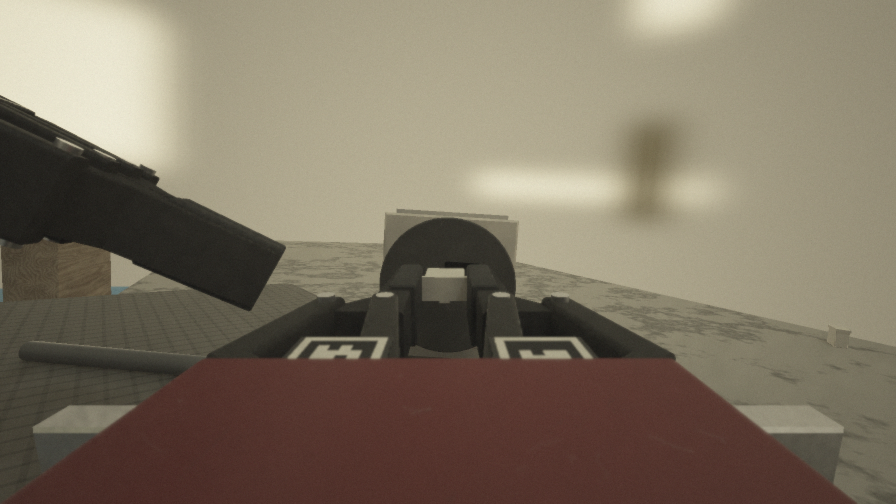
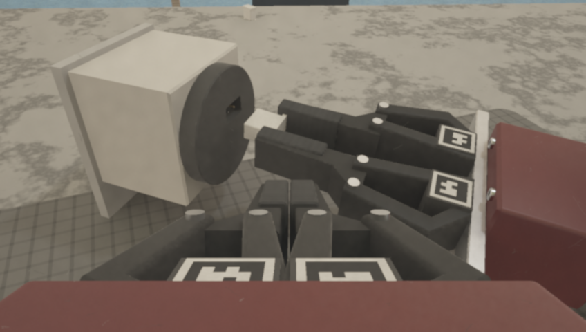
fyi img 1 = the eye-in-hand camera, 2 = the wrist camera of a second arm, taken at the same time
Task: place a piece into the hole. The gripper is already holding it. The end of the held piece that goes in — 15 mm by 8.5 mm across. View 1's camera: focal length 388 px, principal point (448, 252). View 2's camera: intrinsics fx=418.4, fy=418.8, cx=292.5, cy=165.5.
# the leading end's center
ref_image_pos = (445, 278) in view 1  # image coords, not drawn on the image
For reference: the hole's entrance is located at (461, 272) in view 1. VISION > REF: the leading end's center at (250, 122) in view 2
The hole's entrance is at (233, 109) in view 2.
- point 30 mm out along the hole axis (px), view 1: (463, 284)
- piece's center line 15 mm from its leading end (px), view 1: (444, 289)
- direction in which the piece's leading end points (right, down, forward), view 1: [0.02, -0.20, 0.98]
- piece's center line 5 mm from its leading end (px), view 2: (260, 125)
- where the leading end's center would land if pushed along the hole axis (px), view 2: (227, 117)
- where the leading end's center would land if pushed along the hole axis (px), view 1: (446, 273)

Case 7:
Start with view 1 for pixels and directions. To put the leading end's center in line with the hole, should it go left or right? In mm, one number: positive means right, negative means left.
7

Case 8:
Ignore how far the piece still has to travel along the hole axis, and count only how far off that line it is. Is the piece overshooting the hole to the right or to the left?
left

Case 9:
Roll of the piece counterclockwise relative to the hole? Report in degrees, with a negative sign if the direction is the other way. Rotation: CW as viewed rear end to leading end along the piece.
4

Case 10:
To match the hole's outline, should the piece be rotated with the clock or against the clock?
with

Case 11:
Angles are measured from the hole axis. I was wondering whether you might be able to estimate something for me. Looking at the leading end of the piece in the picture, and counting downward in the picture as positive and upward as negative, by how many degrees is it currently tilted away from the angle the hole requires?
-6°

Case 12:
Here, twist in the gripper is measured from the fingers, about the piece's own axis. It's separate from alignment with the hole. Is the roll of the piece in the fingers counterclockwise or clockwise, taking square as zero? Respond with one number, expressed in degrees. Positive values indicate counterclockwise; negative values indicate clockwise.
0
